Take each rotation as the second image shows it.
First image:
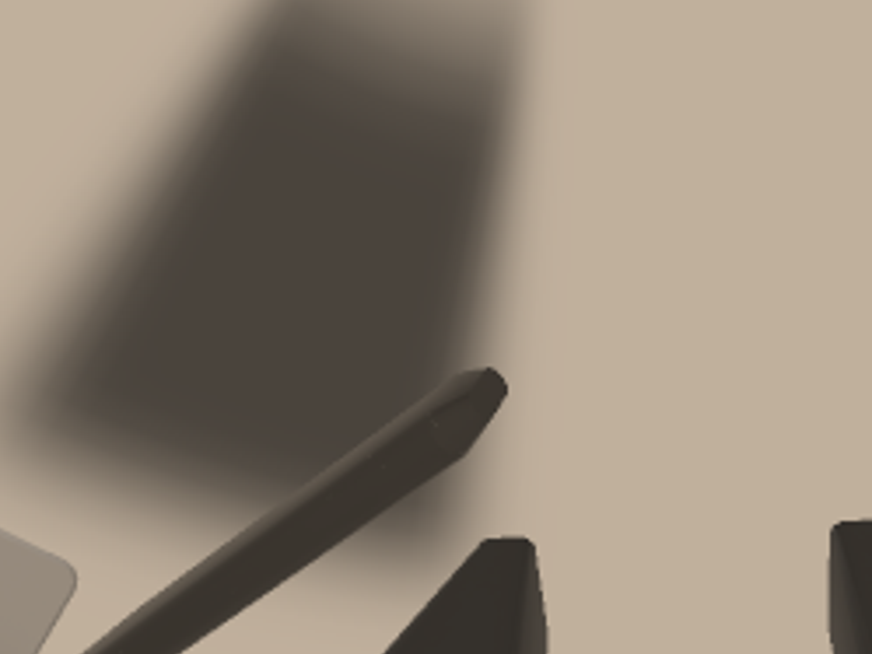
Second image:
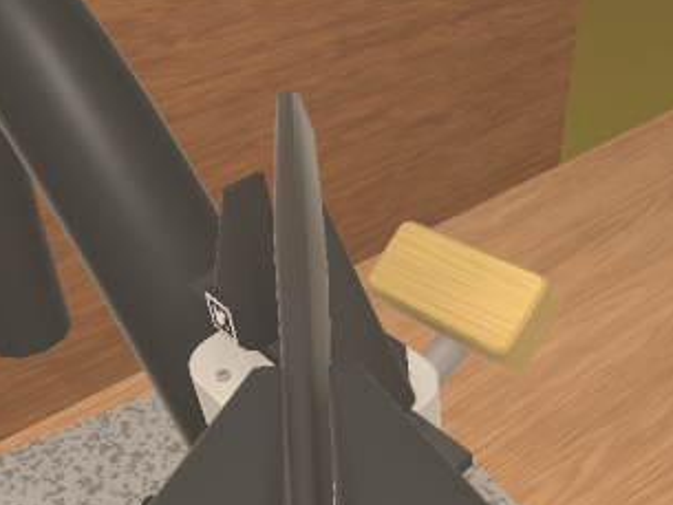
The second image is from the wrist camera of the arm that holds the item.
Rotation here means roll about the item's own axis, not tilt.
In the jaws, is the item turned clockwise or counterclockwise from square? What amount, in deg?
18 deg counterclockwise
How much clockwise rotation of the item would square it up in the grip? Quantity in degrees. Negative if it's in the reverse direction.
+18
